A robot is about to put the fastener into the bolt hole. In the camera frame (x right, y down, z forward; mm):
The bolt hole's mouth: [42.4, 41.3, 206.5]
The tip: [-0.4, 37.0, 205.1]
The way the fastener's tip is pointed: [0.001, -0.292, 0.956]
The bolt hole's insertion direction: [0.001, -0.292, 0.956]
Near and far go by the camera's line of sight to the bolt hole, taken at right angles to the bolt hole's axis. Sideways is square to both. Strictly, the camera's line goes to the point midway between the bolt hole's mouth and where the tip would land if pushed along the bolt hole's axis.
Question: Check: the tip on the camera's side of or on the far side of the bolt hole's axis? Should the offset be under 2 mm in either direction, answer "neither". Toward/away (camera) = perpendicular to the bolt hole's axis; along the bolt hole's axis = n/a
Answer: camera's side

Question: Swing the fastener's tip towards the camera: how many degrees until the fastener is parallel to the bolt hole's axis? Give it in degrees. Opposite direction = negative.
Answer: 0

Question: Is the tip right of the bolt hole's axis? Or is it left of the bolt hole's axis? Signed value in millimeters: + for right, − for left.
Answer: -40.9
